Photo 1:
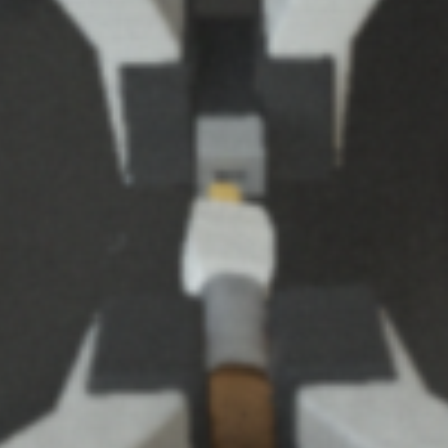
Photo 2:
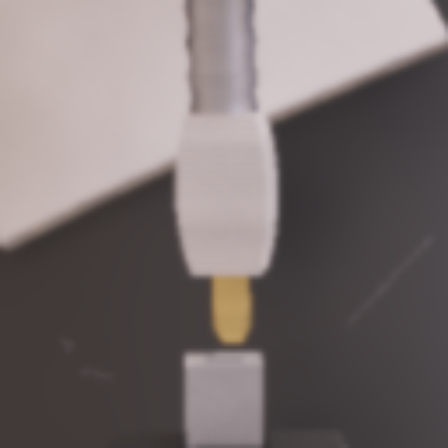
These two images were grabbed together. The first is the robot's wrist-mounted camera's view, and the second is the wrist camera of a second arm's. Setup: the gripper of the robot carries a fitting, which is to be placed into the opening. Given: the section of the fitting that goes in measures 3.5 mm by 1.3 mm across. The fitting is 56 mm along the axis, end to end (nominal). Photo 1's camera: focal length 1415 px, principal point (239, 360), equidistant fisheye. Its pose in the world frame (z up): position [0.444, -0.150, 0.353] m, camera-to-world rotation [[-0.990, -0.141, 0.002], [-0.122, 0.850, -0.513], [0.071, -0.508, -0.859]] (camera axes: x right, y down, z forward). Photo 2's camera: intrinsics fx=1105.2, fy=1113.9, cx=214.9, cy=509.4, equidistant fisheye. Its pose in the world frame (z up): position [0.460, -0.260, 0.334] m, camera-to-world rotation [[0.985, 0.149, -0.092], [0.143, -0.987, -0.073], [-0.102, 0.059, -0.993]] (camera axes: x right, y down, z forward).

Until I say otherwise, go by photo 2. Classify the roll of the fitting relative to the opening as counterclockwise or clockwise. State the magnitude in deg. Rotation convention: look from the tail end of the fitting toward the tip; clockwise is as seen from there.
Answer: Unclear from this view: probably between 49.0 deg clockwise and 7.0 deg clockwise. I'd look again from closer, or from another side.
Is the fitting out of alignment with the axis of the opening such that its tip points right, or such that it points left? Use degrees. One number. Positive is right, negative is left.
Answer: +1.3
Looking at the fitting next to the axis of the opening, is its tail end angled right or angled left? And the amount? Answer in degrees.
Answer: left, 1.3 deg
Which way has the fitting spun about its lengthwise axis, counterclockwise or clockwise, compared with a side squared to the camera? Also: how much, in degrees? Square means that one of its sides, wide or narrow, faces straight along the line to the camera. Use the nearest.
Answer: Can't tell exactly from this view: somewhere between 40.0 deg clockwise and 7.0 deg counterclockwise. A closer look or another angle would help.
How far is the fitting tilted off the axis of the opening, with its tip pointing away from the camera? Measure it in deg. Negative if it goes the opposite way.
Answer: +6.6
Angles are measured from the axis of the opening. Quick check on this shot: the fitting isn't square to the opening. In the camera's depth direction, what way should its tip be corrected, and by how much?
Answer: Toward the camera, 6.6°
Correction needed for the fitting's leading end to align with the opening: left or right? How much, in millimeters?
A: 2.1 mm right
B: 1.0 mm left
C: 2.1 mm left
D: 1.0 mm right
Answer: B
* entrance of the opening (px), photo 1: (231, 176)
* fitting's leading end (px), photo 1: (222, 186)
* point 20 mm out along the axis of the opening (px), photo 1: (235, 284)
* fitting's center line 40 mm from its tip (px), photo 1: (239, 394)
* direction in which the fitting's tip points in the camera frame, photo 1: [-0.05, -0.58, 0.81]
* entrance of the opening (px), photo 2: (223, 359)
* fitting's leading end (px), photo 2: (233, 340)
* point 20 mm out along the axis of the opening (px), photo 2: (220, 161)
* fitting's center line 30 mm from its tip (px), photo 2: (221, 40)
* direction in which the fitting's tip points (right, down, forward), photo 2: [0.04, 0.89, 0.46]
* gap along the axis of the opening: 1.9 mm
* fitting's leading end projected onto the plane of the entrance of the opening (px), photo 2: (233, 359)
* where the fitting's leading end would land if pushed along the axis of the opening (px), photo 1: (222, 177)
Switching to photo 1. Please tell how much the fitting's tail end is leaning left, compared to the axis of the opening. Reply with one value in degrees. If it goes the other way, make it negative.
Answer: -1.3
